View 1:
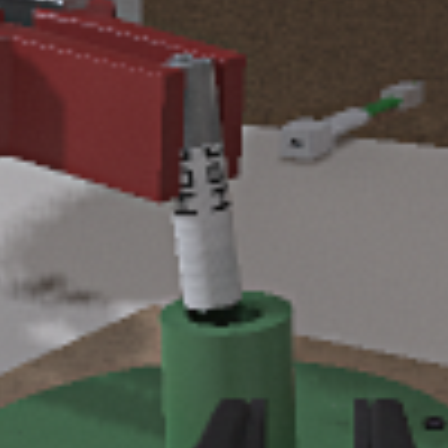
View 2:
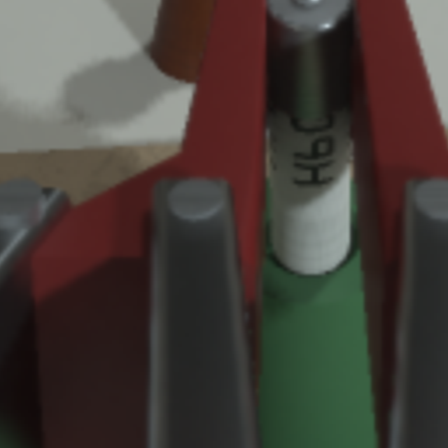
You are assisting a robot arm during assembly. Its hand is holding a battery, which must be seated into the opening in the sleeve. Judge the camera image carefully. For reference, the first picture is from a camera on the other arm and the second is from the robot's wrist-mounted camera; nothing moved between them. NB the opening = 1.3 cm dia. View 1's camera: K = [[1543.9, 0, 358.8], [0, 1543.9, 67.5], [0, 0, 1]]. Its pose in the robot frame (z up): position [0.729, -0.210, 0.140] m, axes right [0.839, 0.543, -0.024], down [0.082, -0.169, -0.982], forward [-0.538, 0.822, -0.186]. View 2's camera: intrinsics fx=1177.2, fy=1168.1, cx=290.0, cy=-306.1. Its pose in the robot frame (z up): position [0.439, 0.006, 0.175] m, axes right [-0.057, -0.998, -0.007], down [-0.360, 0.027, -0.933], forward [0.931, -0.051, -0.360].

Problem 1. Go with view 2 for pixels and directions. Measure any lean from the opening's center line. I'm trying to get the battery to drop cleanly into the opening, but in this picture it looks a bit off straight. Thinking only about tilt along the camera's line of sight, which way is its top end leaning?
Toward the camera

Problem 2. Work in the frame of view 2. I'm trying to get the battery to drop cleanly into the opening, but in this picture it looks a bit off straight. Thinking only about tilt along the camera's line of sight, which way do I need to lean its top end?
Away from the camera

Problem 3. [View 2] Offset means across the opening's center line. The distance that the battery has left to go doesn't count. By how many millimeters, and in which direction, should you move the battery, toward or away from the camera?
2.7 mm away from the camera

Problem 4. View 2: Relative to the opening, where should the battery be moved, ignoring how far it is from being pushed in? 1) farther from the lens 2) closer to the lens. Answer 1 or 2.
1
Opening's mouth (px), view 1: (226, 311)
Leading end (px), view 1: (214, 302)
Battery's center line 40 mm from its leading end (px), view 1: (185, 83)
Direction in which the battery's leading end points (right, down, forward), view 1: [0.12, 0.99, 0.11]
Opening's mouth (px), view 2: (309, 232)
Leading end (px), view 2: (310, 241)
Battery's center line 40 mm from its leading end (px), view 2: (309, 21)
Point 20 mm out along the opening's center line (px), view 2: (309, 117)
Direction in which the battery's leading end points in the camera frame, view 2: [0.01, 0.88, 0.47]
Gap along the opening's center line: 1.2 mm
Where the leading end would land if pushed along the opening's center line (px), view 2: (310, 248)
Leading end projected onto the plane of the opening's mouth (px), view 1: (214, 309)

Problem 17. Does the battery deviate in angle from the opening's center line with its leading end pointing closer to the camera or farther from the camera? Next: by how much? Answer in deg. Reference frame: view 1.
Closer, 5°
